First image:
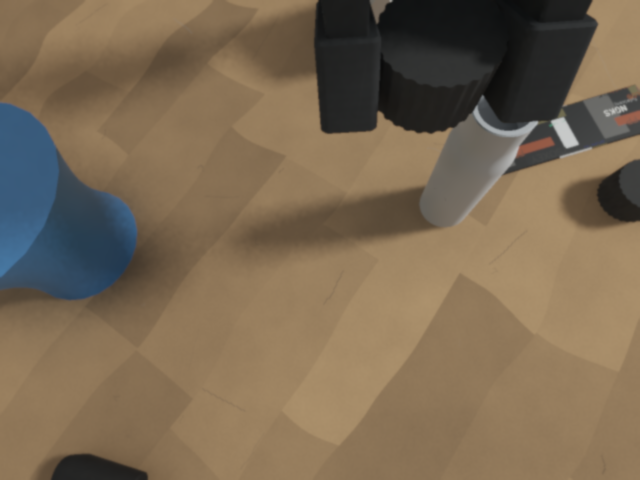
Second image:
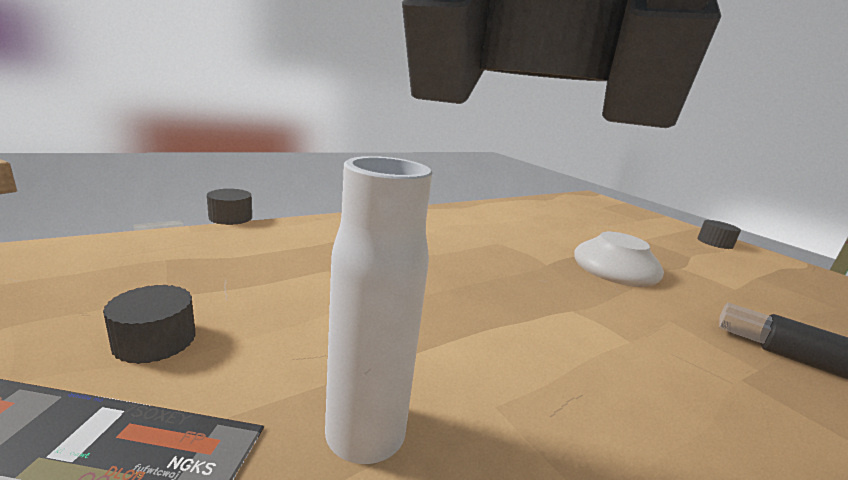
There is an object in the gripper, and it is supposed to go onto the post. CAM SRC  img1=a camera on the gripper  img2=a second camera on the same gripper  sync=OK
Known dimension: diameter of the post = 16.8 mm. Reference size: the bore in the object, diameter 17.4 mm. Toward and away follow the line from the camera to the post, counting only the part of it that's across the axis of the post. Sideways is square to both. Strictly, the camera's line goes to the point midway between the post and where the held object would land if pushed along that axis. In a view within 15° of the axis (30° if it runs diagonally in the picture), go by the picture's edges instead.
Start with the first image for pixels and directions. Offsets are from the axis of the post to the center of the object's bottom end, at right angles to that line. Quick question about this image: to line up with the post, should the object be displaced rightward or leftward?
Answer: It should be displaced rightward.
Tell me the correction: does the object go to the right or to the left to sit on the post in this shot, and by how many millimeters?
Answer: To the right, 17.9 millimeters
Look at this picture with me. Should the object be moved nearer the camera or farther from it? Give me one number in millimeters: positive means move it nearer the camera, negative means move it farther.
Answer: -17.4 mm
